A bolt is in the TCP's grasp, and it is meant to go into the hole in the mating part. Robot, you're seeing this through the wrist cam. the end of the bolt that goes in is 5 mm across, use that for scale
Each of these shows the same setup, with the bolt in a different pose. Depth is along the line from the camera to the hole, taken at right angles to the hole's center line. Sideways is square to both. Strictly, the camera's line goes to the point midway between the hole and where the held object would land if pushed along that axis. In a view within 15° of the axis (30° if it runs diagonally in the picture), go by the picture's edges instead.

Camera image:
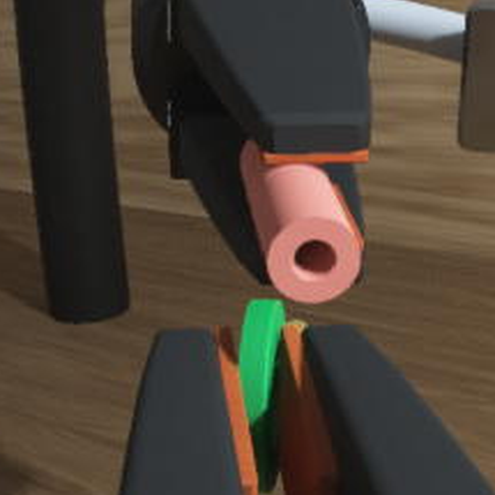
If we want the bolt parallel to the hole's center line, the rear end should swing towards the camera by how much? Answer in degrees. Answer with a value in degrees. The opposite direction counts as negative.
-20
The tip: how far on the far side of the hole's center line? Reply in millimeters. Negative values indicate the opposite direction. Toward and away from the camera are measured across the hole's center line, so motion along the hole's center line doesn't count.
4
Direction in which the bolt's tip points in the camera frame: [0.23, -0.09, 0.97]

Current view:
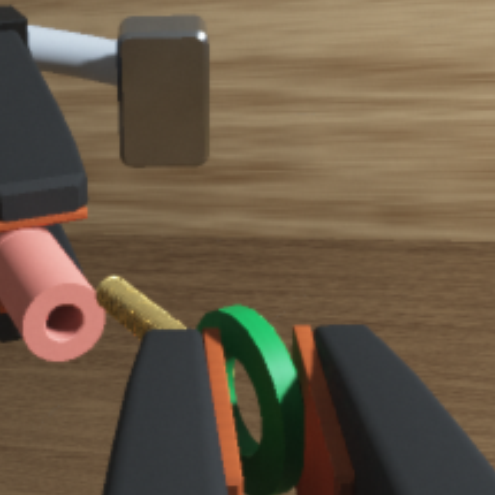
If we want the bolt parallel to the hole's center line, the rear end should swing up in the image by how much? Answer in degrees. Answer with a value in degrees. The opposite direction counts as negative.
-5
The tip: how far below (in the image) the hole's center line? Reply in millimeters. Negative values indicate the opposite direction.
-17
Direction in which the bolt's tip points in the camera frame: [-0.40, -0.27, 0.87]

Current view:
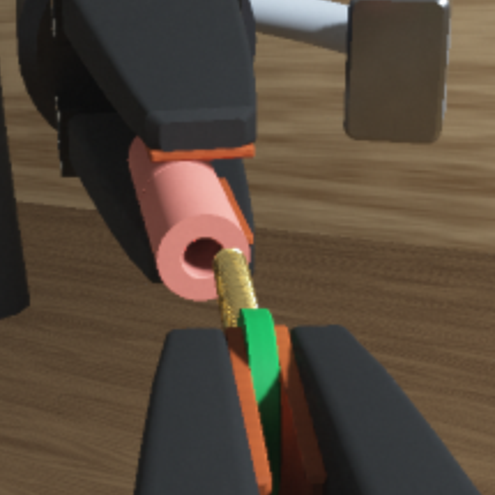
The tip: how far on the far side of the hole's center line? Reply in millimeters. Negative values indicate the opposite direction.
-3
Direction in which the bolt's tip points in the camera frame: [0.00, -0.39, 0.92]

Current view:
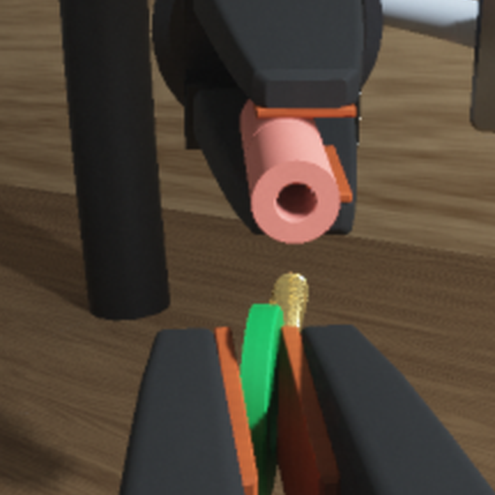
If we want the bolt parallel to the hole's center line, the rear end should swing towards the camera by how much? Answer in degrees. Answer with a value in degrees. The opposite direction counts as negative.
-7
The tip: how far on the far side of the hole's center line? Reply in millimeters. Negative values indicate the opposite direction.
3
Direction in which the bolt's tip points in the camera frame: [0.21, -0.28, 0.94]

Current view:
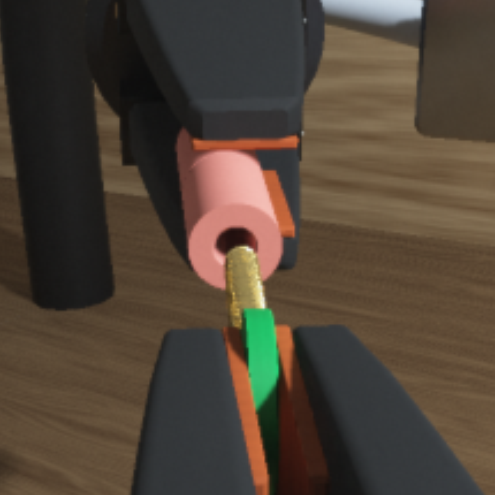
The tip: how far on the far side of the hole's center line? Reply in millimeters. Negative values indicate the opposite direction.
-2
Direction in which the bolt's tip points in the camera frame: [0.04, -0.39, 0.92]

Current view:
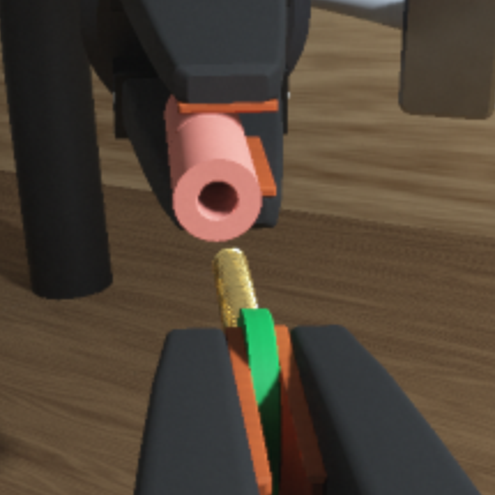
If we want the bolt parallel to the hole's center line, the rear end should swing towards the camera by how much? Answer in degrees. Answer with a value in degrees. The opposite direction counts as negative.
0
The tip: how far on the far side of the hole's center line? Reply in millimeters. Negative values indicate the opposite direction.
0
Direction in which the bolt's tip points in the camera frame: [0.00, -0.39, 0.92]

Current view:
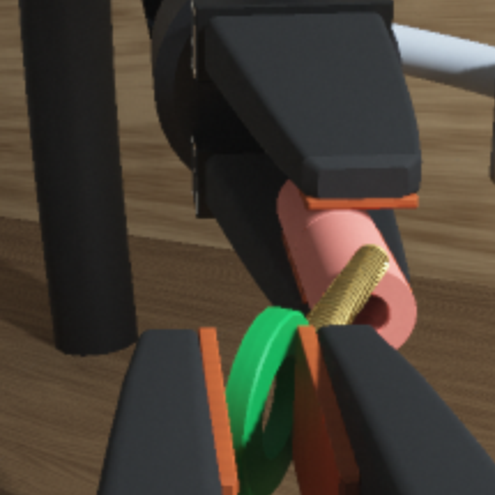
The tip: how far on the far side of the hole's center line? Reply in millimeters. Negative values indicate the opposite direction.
-8
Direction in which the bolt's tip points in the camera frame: [0.46, -0.40, 0.79]
